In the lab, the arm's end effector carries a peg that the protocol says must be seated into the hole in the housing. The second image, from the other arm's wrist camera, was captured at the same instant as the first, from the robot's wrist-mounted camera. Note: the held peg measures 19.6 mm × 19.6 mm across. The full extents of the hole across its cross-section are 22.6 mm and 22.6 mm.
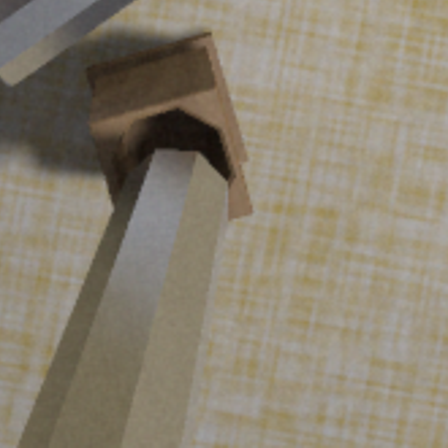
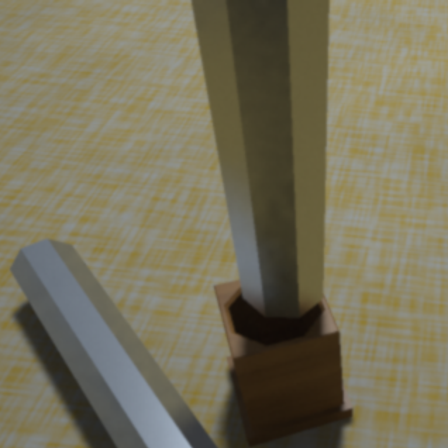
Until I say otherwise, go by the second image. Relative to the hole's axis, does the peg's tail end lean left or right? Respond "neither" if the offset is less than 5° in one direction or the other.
neither
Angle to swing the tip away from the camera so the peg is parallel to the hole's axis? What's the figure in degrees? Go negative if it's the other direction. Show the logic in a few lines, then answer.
If it were straight, the peg would be seen about 45° from end-on
It's seen about 36° from end-on
Its tail end leans 45 - 36 = 9° towards the camera, so its tip points away from the camera
Answer: -9
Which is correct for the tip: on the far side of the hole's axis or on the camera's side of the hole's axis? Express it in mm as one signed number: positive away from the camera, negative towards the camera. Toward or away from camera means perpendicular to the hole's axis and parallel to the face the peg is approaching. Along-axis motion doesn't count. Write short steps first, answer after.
The second image: tip at [284, 286], hole at [274, 307]
The first image: tip at [177, 196], hole at [171, 169]
Let g be the gap along the axis, d the offset away from the second image's camera, and s the offset to the right in the second image
s ≈ 3.2 mm
In the second image it looks 4.8 mm out along the axis: 0.69 g + 0.72 d - 0.01 s = 4.8
In the first image it looks 0.9 mm across the axis (right is positive): 1.0 d + 0.09 s = 0.9
Solving: g = 6.4 mm, d = 0.6 mm
Answer: +0.6
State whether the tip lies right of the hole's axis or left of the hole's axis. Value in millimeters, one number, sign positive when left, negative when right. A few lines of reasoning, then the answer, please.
Tip at [284, 286], hole at [274, 307]
Gap along the axis ≈ 6.4 mm
Pushed straight in, it lands at [286, 303]
Its miss has a component of 12.5 px right
Scale that way ≈ 3.91 px/mm
Offset = 12.5 / 3.91 = 3.2 mm
Answer: -3.2
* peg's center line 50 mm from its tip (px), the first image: [132, 357]
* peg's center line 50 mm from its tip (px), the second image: [272, 130]
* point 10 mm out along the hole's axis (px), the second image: [269, 279]
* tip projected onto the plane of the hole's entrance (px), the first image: [176, 184]
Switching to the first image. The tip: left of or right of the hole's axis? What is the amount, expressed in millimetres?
right, 0.8 mm
